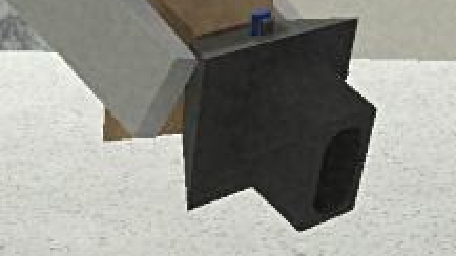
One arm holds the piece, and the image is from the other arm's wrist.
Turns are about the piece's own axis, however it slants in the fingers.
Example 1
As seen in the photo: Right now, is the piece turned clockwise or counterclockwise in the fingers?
counterclockwise

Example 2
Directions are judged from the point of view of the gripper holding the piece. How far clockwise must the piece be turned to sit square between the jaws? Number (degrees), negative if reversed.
-20
